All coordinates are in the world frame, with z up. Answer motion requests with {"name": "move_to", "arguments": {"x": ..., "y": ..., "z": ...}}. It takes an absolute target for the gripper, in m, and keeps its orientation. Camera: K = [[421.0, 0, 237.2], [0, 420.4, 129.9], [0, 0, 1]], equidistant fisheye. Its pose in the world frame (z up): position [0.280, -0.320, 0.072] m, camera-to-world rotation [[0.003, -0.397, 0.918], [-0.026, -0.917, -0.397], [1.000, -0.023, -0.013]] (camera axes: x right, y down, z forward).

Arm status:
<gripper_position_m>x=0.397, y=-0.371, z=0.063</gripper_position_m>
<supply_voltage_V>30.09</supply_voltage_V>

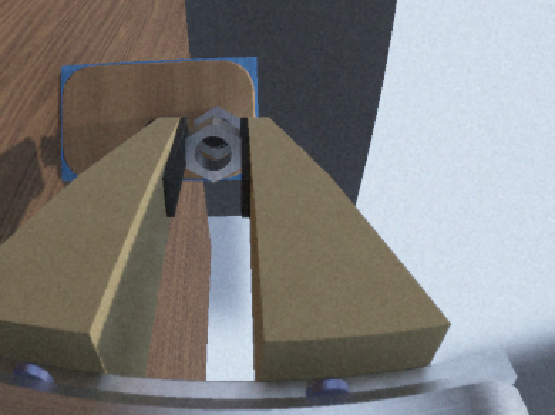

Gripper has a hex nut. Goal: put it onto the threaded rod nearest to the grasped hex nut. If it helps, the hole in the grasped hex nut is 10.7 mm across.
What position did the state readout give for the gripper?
x=0.397, y=-0.371, z=0.063
